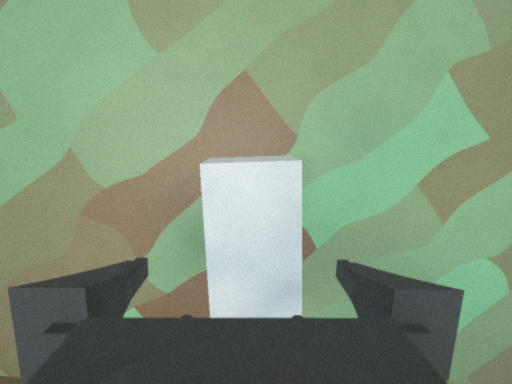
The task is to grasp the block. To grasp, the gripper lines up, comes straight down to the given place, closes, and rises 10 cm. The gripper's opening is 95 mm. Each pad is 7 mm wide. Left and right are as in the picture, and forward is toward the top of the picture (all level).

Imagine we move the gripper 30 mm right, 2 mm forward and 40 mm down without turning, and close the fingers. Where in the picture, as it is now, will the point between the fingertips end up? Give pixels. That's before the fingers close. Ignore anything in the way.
[290, 235]

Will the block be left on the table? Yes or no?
Yes

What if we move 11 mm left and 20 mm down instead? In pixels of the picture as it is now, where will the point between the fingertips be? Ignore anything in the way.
[224, 252]

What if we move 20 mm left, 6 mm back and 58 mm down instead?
[216, 239]
